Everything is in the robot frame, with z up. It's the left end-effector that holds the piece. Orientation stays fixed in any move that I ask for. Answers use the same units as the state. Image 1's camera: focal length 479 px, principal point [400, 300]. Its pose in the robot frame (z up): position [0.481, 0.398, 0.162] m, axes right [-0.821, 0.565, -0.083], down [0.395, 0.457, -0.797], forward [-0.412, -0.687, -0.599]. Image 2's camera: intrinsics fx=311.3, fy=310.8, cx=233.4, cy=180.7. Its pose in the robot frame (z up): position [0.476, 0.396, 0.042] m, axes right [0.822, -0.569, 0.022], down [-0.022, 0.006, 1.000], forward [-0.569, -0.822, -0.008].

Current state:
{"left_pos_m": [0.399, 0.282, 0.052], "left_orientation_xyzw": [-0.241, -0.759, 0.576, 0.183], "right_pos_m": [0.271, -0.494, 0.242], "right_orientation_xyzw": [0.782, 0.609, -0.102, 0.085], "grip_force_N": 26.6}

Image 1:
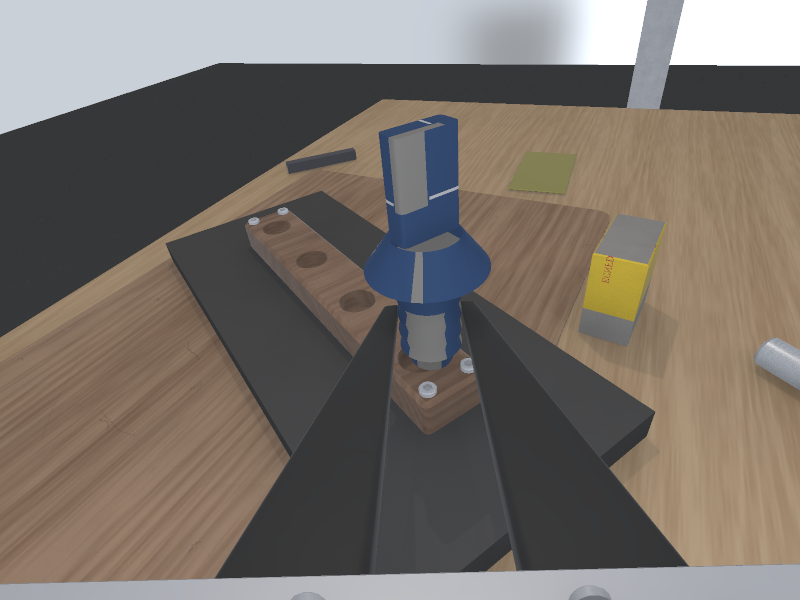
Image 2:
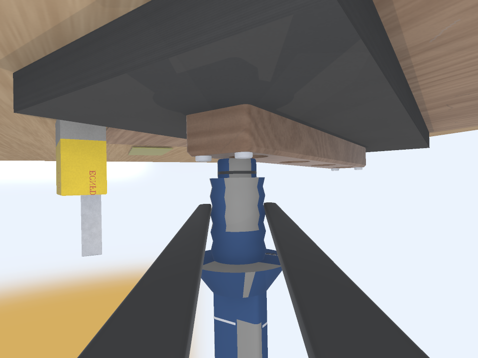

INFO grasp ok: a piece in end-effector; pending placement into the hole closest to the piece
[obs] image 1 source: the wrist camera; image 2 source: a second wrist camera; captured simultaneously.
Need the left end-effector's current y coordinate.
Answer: 0.282

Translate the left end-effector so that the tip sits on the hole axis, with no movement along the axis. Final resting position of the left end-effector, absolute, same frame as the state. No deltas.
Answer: [0.403, 0.278, 0.052]
